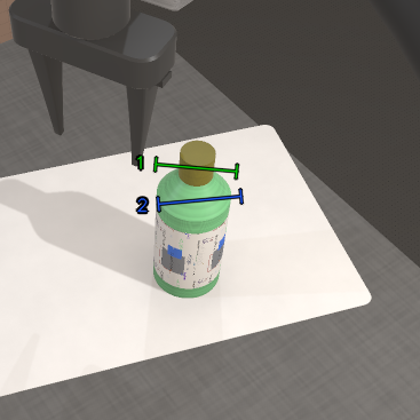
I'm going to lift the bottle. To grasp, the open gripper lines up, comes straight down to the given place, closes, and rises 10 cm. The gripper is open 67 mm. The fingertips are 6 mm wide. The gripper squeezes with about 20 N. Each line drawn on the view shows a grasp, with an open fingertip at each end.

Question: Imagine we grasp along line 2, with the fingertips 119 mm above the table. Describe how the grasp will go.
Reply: It slips out of the fingers as they lift.
